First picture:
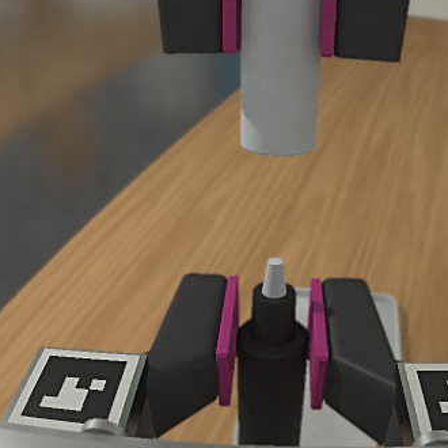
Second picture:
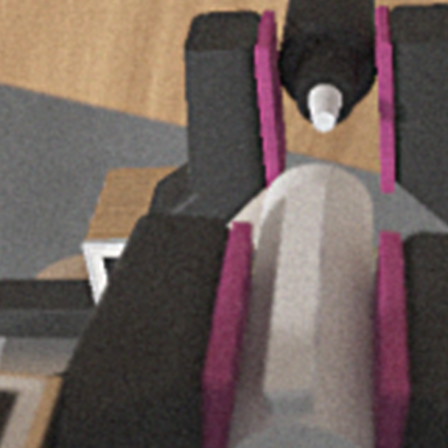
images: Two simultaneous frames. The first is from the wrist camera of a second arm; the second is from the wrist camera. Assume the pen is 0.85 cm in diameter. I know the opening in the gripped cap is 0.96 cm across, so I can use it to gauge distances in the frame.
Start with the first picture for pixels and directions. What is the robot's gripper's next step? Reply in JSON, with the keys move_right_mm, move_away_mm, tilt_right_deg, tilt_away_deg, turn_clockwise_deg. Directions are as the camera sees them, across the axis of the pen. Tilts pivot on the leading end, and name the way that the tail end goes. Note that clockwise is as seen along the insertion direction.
{"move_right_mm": 0.0, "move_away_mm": 0.0, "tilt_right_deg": 0, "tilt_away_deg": 0, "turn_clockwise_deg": 0}
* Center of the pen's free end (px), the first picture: (275, 261)
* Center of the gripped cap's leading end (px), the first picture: (278, 145)
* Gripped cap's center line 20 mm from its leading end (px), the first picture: (281, 13)
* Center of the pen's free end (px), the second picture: (323, 121)
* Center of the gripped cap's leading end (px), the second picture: (318, 209)
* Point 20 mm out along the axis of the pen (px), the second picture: (318, 209)
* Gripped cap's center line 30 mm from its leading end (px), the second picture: (304, 403)
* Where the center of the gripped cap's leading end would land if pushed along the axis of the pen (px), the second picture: (323, 121)
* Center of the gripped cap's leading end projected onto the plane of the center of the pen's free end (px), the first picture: (275, 261)
